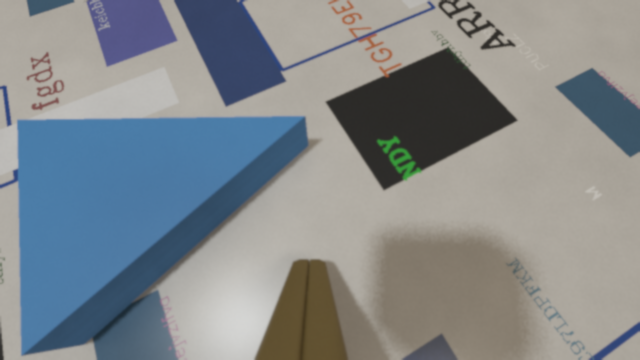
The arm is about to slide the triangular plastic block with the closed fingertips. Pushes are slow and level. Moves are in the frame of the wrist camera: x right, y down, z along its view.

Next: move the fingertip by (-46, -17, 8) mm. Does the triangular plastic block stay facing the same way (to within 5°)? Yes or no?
Yes
